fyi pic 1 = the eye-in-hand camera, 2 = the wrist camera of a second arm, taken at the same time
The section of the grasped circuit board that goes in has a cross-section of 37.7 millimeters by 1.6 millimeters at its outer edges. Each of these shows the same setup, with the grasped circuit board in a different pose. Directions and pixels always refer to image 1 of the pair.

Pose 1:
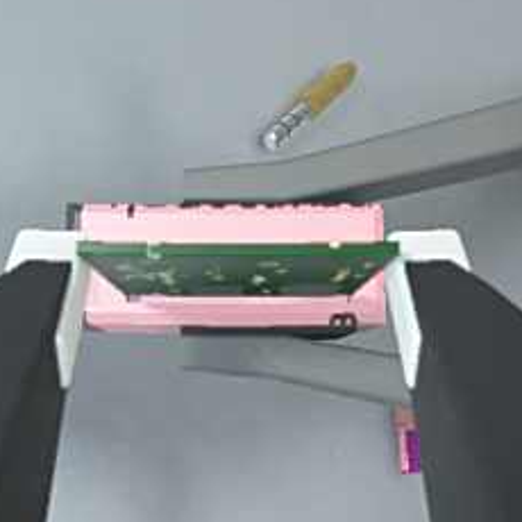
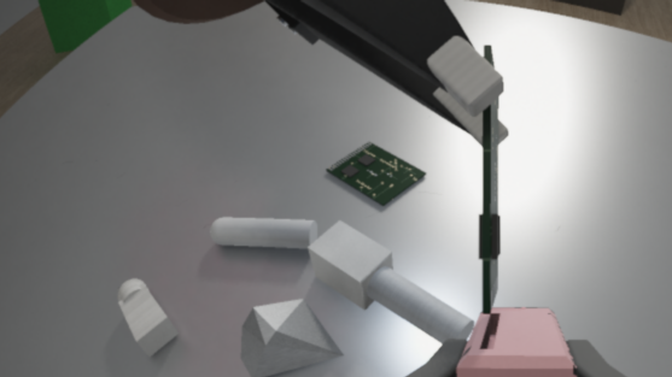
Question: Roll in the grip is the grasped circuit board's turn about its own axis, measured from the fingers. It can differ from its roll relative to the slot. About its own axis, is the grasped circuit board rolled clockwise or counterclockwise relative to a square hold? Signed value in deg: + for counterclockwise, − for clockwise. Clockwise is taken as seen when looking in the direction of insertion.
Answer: 0
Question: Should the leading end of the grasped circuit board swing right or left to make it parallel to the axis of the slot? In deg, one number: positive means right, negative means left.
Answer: 0
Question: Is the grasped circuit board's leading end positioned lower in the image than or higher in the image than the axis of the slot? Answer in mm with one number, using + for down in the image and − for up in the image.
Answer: 0
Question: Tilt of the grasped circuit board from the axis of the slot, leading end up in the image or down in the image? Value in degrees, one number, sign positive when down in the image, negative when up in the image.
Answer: 0
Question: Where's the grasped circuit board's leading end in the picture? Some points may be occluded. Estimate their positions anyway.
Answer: x=238, y=292
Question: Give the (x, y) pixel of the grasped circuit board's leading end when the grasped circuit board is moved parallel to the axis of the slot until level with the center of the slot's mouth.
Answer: x=238, y=296

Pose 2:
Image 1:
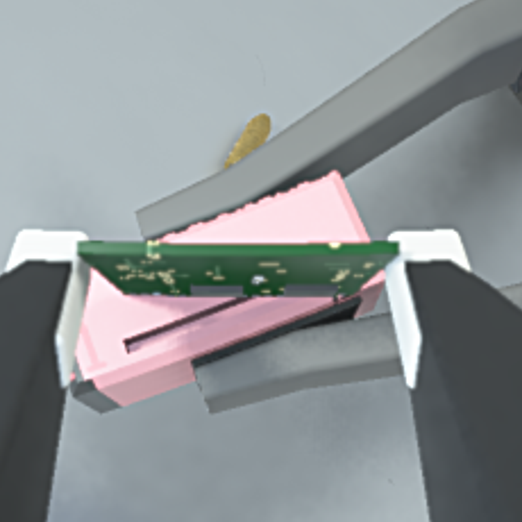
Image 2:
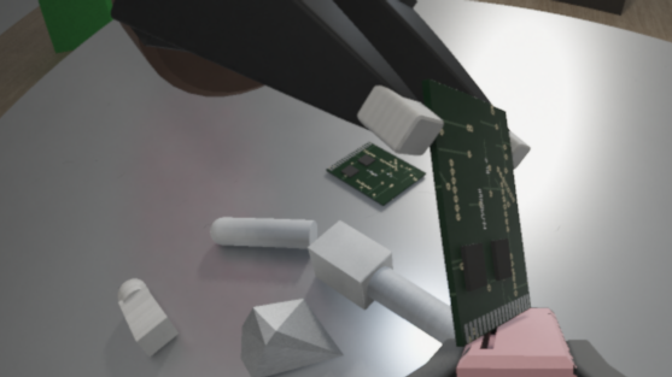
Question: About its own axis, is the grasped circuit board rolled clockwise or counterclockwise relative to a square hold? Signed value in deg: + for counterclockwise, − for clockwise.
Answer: 0
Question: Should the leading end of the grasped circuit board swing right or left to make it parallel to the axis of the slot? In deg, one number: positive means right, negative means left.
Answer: 2
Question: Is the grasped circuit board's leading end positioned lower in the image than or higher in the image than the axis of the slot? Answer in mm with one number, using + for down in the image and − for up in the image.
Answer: -2
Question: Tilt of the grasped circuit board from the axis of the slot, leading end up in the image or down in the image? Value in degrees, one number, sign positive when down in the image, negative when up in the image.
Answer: -7
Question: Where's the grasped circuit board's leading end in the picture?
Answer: x=238, y=292
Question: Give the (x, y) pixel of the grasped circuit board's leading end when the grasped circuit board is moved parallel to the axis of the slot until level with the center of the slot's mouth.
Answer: x=238, y=293

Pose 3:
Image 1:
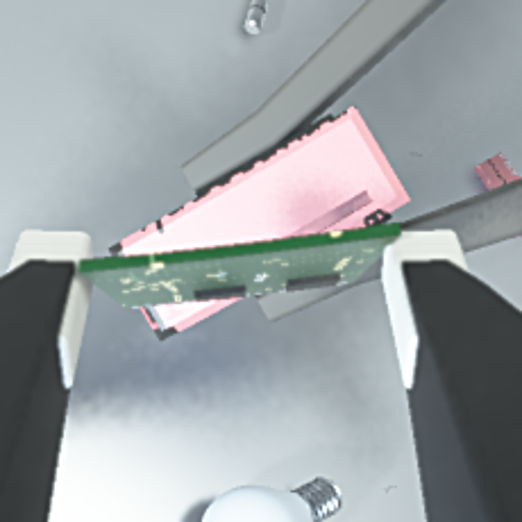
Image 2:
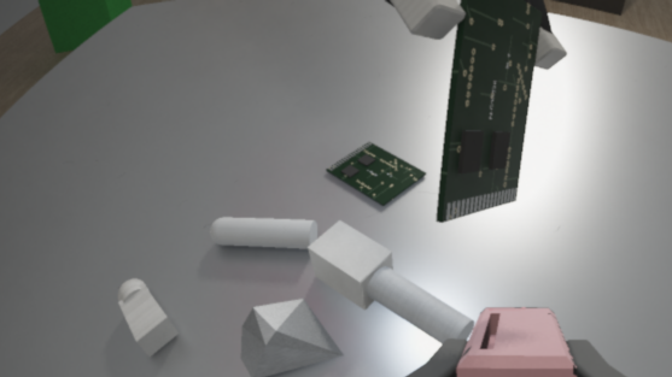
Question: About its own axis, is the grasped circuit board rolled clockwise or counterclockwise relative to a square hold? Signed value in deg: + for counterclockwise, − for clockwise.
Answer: 7
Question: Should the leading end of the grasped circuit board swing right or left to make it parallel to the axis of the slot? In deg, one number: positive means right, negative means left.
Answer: 7
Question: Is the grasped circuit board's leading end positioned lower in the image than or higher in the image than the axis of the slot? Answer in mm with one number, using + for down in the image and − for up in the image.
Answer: 6
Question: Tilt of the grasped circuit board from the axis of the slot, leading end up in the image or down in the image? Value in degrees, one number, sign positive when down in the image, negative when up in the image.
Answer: 13
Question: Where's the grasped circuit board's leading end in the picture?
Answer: x=239, y=292
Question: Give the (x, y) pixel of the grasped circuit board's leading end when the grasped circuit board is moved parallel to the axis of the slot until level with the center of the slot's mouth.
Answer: x=257, y=276

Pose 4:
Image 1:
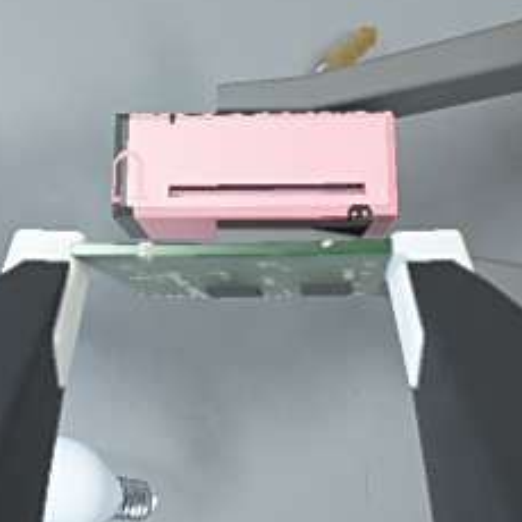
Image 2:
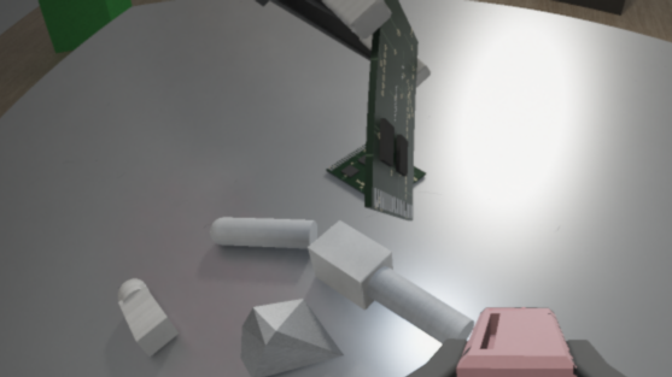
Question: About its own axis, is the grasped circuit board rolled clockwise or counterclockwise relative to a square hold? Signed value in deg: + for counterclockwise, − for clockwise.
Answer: 0
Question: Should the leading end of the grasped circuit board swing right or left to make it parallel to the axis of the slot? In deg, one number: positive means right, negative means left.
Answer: -4
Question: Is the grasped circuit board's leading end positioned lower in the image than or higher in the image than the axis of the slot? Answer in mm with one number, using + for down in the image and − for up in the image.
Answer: 23
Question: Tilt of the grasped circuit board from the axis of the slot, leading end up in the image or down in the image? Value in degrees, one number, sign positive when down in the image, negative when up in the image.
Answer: 0
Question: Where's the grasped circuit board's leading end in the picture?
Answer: x=261, y=292
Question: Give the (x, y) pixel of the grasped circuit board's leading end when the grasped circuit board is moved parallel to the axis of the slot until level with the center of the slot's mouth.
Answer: x=262, y=305

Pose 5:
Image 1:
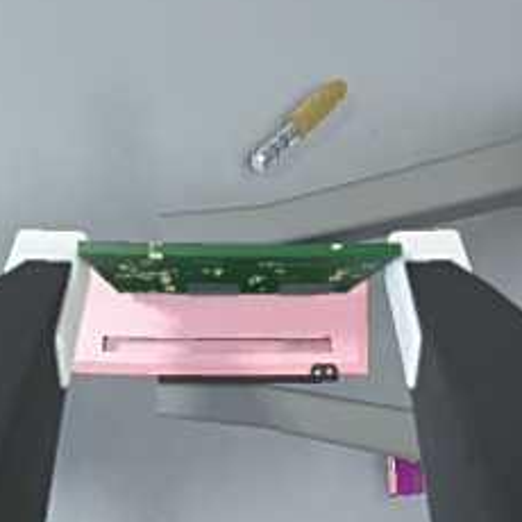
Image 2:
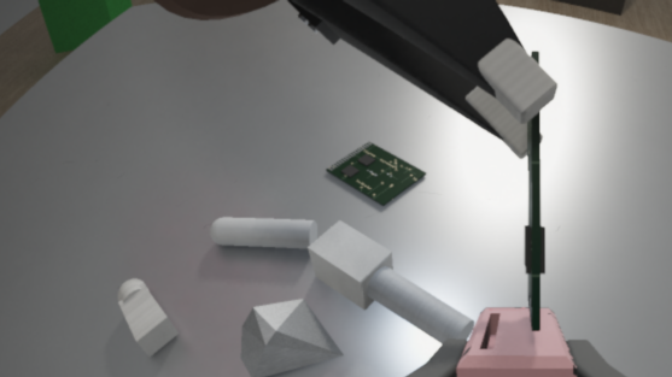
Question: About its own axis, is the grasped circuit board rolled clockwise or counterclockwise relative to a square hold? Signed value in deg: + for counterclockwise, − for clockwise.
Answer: 0
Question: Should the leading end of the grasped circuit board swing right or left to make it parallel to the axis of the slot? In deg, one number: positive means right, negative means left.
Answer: 1
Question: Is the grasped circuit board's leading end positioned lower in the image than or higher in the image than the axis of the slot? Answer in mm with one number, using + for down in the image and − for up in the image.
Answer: -9
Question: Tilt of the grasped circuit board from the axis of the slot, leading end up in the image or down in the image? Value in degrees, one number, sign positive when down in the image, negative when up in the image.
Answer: 0
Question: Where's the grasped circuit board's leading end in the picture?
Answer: x=232, y=290
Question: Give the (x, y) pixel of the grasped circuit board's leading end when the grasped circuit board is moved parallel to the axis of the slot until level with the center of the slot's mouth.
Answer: x=232, y=292

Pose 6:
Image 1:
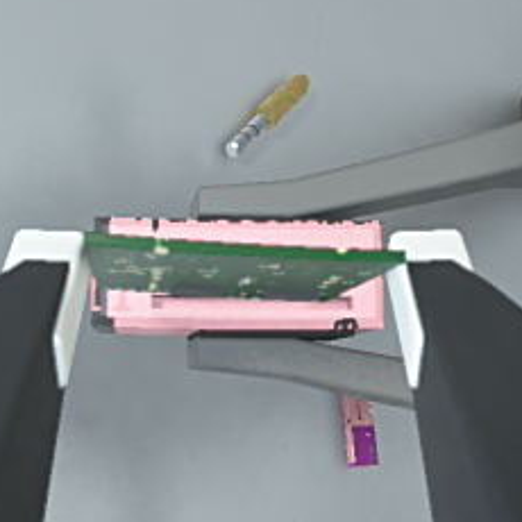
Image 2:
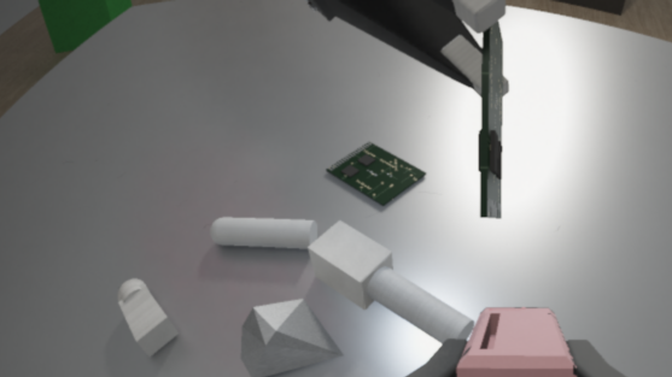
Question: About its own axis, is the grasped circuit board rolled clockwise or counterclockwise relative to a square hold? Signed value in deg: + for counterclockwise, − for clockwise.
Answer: -3
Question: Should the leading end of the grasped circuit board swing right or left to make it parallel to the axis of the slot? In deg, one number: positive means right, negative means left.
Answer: 0
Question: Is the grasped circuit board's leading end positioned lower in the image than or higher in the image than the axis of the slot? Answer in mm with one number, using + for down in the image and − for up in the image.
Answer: 0
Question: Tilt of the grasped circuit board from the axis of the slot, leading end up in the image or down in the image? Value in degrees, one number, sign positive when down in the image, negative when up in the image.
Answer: 0
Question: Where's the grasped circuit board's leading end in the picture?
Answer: x=212, y=292
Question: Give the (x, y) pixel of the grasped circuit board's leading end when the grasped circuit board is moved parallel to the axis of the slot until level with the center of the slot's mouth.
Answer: x=202, y=304
